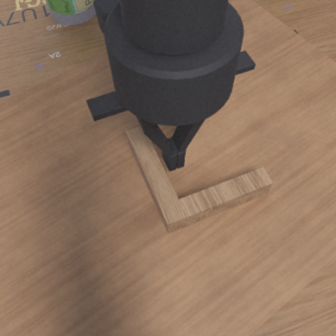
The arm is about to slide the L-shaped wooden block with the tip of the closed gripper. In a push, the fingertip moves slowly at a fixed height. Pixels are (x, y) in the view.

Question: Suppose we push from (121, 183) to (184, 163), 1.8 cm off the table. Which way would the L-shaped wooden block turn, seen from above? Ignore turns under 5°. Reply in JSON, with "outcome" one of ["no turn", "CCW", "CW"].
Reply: {"outcome": "CW"}
